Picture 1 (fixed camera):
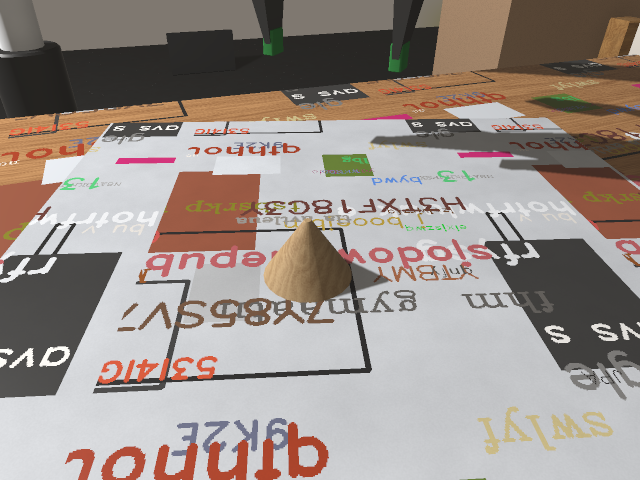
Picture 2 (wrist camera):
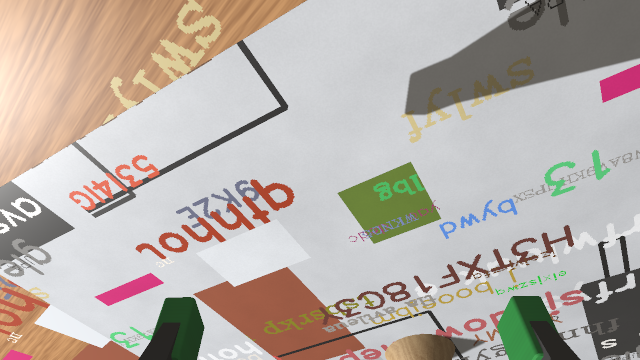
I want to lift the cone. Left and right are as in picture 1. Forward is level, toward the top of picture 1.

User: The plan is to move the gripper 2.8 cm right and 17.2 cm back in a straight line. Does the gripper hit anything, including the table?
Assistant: No
